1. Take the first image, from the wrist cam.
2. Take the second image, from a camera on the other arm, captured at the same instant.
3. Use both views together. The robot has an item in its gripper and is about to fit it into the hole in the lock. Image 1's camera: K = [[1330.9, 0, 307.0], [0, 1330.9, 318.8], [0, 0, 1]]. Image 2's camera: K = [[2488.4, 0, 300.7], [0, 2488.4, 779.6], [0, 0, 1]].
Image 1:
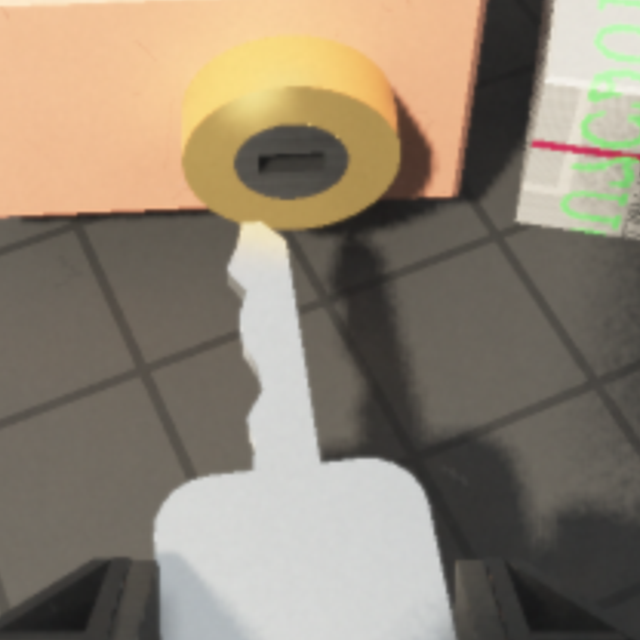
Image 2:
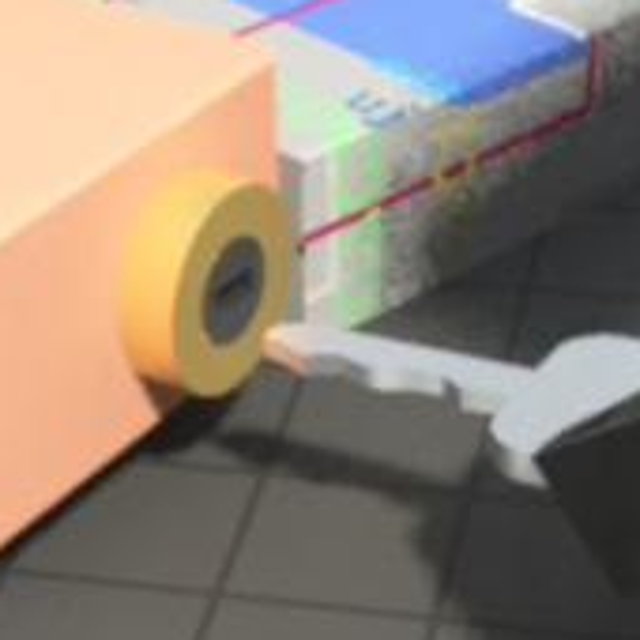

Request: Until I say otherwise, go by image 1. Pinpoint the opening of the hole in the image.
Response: (291, 162)
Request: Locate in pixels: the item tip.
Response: (251, 230)
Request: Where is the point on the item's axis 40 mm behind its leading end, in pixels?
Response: (297, 568)
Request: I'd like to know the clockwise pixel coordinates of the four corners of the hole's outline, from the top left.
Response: (258, 155), (324, 152), (324, 170), (258, 173)
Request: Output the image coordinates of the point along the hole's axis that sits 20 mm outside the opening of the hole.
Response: (301, 314)
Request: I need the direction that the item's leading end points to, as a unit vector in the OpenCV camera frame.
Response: [-0.13, -0.79, 0.60]
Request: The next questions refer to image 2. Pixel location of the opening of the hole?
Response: (233, 290)
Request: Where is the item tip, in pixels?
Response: (269, 341)
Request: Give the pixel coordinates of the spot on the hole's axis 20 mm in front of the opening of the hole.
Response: (388, 339)
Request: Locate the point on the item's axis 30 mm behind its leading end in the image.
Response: (520, 395)
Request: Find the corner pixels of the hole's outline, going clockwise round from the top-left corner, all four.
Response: (214, 292), (251, 264), (252, 289), (215, 317)
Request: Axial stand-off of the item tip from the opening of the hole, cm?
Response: 0.78 cm
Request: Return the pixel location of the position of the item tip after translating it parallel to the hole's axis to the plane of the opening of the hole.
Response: (210, 322)
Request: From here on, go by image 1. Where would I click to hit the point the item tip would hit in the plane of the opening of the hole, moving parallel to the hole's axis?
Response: (249, 174)
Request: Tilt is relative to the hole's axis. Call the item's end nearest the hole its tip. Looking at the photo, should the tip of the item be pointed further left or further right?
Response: It should be pointed further right.
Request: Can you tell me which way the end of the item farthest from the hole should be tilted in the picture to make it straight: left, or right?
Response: Left
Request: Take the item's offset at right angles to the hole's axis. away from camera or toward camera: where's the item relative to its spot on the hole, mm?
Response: away from camera, 1.6 mm
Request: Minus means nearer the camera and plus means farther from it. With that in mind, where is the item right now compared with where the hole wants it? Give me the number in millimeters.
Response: +1.6 mm
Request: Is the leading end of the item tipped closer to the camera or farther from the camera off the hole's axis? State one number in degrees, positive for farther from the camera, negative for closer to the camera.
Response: 3
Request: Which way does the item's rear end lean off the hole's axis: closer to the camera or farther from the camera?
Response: closer
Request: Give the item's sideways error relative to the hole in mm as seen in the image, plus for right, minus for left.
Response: -4.7 mm
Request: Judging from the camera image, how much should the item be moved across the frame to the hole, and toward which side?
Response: 4.7 mm toward the right
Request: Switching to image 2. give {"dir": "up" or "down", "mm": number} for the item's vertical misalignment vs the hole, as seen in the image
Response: {"dir": "down", "mm": 4.0}
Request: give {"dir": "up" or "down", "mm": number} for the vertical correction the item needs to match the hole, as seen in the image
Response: {"dir": "up", "mm": 4.0}
